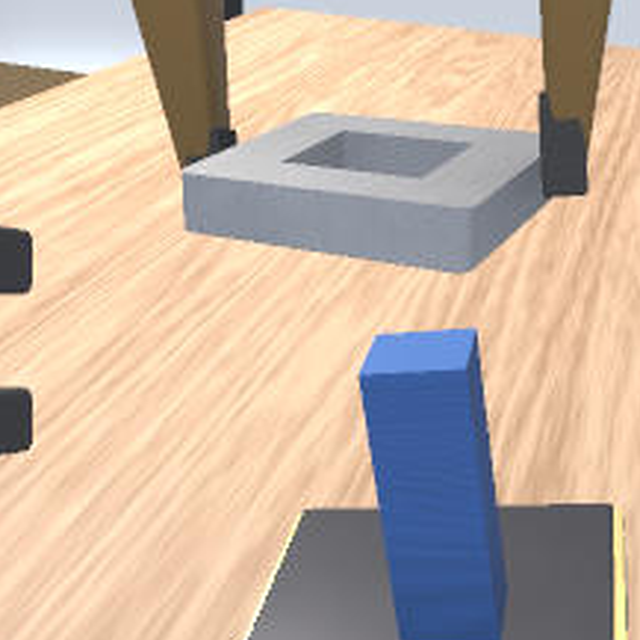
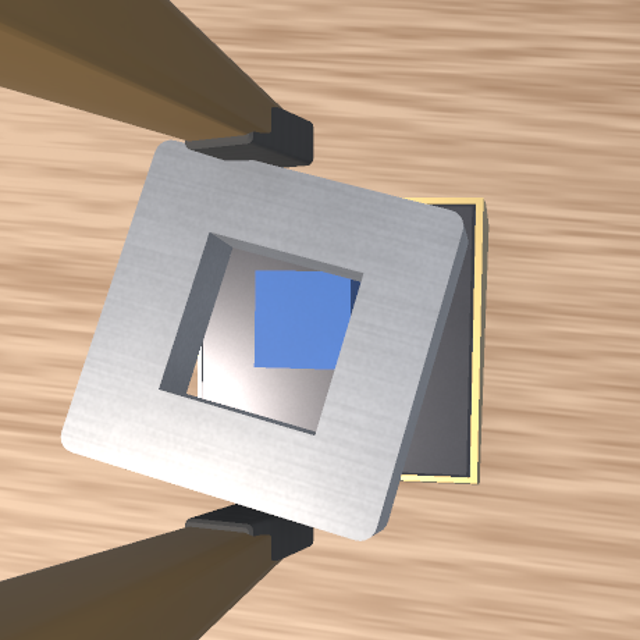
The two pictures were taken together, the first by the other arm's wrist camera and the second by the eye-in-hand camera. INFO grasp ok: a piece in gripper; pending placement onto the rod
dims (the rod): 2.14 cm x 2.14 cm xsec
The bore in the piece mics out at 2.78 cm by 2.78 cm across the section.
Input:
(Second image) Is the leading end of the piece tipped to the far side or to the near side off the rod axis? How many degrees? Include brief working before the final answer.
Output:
Leading end at (281, 339)
10 mm back along its center line: (263, 332)
If it were straight, that would be at (262, 342)
The difference has a component of 1.0 px to the near side
At about 5.8 px/mm, that's 1.0 / 5.8 = 0.2 mm
Its tail end leans asin(0.2 / 10) = 1° that way, so its leading end points to the far side
Answer: 1° to the far side
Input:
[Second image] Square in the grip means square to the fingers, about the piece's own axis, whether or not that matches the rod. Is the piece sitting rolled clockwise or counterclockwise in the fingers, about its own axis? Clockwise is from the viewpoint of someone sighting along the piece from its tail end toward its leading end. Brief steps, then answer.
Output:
Across its leading end, its midline runs from (234, 491) to (326, 194)
Square in the fingers, that would run from (274, 497) to (287, 189)
So it's rolled about 15° clockwise
Answer: clockwise
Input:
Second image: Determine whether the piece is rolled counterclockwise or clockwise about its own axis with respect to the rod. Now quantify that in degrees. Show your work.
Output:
Across its leading end, its midline runs from (234, 491) to (326, 194)
Matched to the rod, that would run from (270, 497) to (290, 189)
So it's rolled about 14° clockwise
Answer: 14° clockwise
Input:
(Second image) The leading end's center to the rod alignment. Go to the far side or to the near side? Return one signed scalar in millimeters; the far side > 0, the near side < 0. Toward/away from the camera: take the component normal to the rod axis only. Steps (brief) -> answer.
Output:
The second image: leading end at (281, 339), rod at (302, 319)
The first image: leading end at (378, 210), rod at (418, 350)
Let g be the gap along the axis, d the offset away from the second image's camera, and s the offset downward in the second image
s ≈ 3.6 mm
In the second image it looks 3.9 mm out along the axis: 0.28 g + 0.96 d - 0.03 s = 3.9
In the first image it looks 27.7 mm out along the axis: 0.93 g + 0.37 d + 0.03 s = 27.7
Solving: g = 31.7 mm, d = -5.1 mm
Answer: 5.1
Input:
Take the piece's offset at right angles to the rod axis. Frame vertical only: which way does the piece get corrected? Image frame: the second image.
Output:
Toward the top
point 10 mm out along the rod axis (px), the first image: (412, 304)
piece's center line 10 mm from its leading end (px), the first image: (379, 158)
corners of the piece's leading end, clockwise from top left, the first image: (178, 231), (312, 161), (562, 190), (467, 276)
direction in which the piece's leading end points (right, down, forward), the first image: [0.03, 0.92, 0.39]
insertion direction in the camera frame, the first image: [0.18, 0.92, 0.34]
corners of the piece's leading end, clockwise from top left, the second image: (186, 158), (471, 231), (383, 537), (91, 447)
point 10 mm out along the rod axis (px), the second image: (288, 320)
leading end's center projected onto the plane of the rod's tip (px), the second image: (325, 334)
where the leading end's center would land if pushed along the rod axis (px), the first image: (400, 361)
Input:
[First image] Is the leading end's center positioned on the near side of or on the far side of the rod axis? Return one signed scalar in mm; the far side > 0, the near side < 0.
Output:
-4.5
